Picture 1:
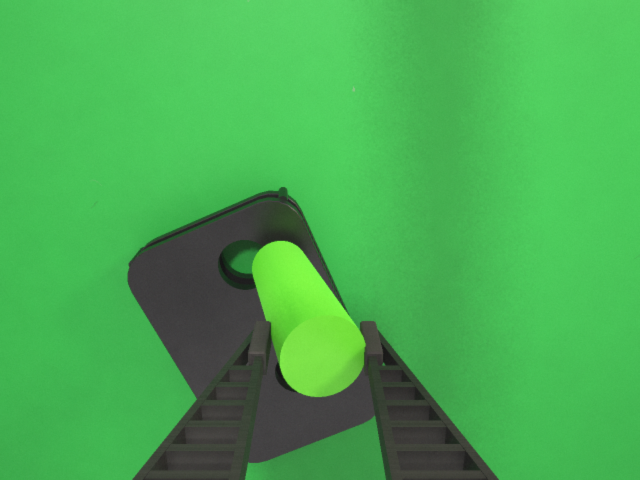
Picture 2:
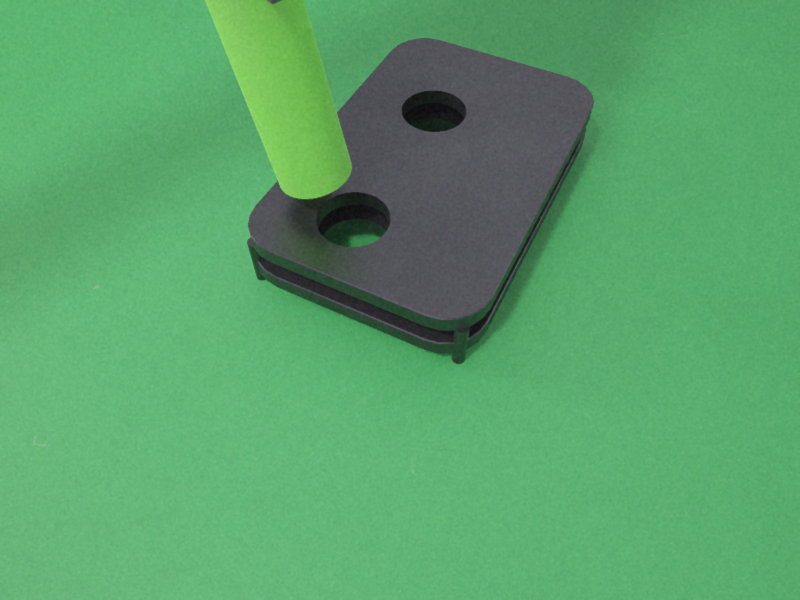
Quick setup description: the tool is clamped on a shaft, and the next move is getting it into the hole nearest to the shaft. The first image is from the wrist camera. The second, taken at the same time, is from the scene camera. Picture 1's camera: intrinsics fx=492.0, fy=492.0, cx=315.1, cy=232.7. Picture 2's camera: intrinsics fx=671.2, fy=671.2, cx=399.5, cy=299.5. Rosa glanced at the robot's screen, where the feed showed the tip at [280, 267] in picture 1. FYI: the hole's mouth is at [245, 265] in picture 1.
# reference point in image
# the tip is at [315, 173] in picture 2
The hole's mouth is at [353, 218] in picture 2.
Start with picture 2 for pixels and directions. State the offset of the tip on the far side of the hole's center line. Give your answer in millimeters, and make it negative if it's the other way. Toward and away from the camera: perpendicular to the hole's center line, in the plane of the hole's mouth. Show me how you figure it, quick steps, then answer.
Picture 2: tip at [315, 173], hole at [353, 218]
Picture 1: tip at [280, 267], hole at [245, 265]
Let g be the gap along the axis, d the offset away from picture 2's camera, and s the offset to the right in picture 2
s ≈ -11.9 mm
In picture 2 it looks 17.4 mm out along the axis: 0.69 g + 0.73 d + 0.03 s = 17.4
In picture 1 it looks 16.8 mm across the axis (right is positive): 0.95 d - 0.32 s = 16.8
Solving: g = 11.3 mm, d = 13.7 mm
=> +13.7

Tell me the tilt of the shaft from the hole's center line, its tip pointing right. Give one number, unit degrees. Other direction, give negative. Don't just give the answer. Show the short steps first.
Tip at [315, 173]
50 mm back along its center line: [272, 48]
If it were straight, that would be at [298, 51]
The difference has a component of 26.0 px left
At about 3.28 px/mm, that's 26.0 / 3.28 = 7.9 mm
Its back end leans asin(7.9 / 50) = 9° that way, so its tip points right
=> +9

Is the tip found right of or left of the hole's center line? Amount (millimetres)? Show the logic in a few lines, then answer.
Tip at [315, 173], hole at [353, 218]
Gap along the axis ≈ 11.3 mm
Pushed straight in, it lands at [318, 195]
Its miss has a component of 32.0 px left
Scale that way ≈ 2.69 px/mm
Offset = 32.0 / 2.69 = 11.9 mm
=> Left, 11.9 mm

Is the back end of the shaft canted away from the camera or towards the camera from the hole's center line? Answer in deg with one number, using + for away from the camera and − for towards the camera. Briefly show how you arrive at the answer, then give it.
If it were straight, the shaft would be seen about 47° from end-on
It's seen about 53° from end-on
Its back end leans 53 - 47 = 6° away from the camera, so its tip points towards the camera
=> +6
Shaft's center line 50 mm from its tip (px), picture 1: [298, 305]
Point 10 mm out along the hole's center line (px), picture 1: [243, 273]
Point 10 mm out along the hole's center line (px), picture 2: [351, 199]
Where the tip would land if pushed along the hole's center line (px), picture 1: [280, 259]
